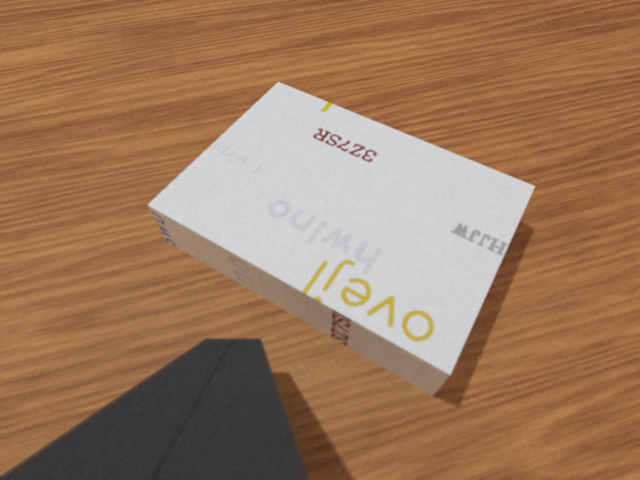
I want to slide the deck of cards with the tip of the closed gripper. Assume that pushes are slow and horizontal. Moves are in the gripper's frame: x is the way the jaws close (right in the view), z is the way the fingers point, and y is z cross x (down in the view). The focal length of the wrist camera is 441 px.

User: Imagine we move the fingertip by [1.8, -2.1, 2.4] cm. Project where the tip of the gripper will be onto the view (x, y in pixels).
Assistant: [318, 244]

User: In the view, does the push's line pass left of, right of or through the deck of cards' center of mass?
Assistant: Through it

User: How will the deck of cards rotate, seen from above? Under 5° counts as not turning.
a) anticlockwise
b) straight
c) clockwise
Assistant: b

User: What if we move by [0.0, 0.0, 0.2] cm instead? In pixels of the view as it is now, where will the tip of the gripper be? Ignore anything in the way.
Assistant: [235, 362]

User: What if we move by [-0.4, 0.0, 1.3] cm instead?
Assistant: [229, 339]
